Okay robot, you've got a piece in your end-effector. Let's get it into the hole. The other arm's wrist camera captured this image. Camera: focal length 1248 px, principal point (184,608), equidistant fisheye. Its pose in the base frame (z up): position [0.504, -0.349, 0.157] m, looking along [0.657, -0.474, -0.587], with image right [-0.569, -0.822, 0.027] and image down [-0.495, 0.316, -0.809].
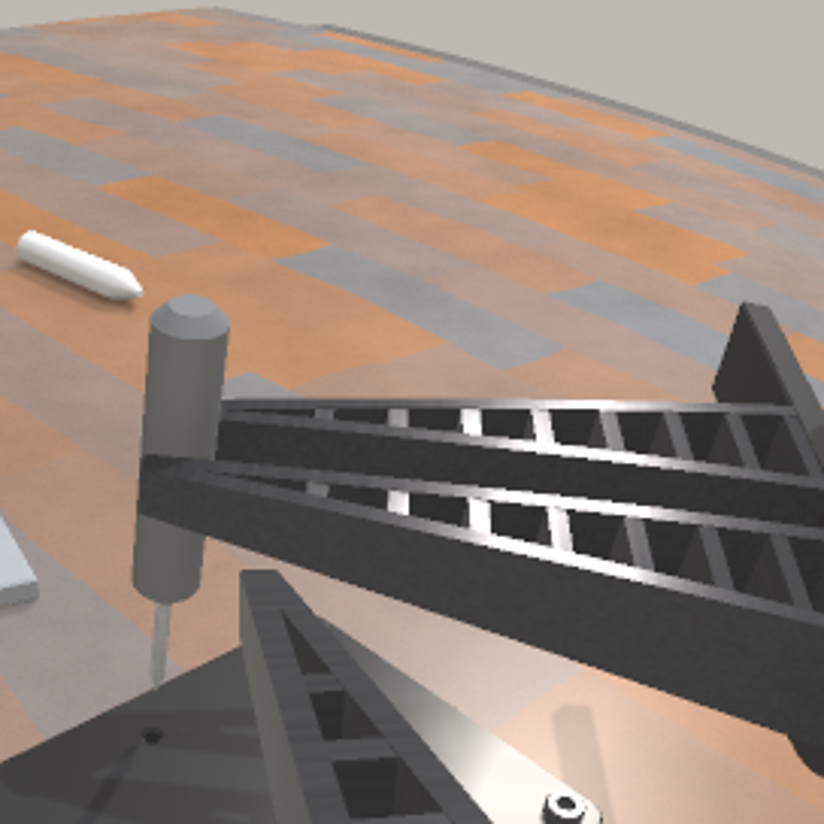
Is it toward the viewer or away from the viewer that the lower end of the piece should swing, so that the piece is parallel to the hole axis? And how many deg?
Toward, 6 degrees

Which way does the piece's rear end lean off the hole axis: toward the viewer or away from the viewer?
Toward

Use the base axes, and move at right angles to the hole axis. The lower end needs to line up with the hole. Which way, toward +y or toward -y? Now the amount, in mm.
+y, 2 mm

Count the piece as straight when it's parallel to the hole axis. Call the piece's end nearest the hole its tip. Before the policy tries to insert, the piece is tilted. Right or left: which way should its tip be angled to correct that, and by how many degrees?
Right, 3 degrees

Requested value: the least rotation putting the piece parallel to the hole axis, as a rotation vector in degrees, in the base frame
[1, 7, 0]

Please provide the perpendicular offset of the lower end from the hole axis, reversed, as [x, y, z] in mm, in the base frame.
[-2.6, 2.3, 0.0]

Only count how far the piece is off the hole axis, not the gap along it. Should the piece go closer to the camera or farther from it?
Closer

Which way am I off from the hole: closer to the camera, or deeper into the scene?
Deeper into the scene.

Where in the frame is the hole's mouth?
(152,735)

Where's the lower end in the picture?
(155,690)

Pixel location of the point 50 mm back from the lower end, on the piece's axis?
(182,408)

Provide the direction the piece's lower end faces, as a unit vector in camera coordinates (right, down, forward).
[-0.08, 0.74, 0.67]

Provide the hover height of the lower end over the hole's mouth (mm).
6 mm

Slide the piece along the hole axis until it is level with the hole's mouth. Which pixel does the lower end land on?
(155,720)

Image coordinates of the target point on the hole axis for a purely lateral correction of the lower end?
(152,704)

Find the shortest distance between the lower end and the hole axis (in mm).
3 mm
